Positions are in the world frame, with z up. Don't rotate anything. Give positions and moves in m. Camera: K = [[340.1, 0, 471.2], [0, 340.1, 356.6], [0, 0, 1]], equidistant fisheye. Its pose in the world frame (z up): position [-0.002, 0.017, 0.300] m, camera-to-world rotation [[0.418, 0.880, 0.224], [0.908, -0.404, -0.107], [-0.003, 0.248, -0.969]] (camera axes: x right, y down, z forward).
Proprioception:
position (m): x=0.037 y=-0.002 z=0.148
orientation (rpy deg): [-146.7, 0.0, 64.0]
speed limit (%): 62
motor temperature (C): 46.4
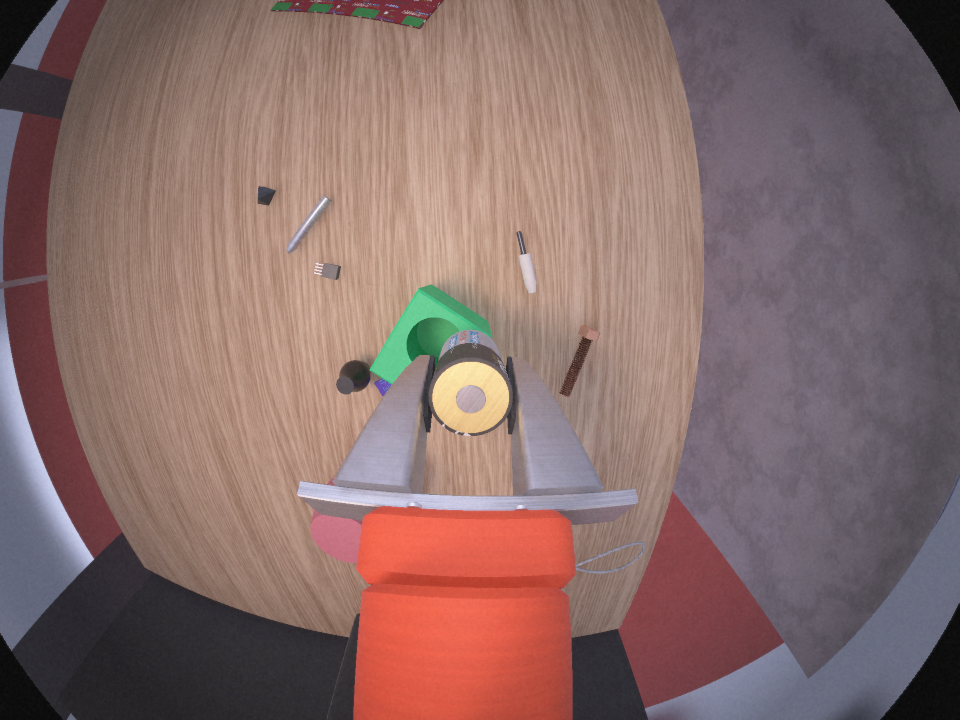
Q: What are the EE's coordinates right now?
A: x=0.037 y=-0.002 z=0.148
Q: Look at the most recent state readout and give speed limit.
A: 62%
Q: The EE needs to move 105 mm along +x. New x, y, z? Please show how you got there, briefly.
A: Now at x=0.037 y=-0.002 z=0.148
Move by x=0.105 y=0.000 z=0.000
x: 0.037 + 0.105 = 0.142
y: -0.002 + 0.000 = -0.002
z: 0.148 + 0.000 = 0.148
=> x=0.142 y=-0.002 z=0.148
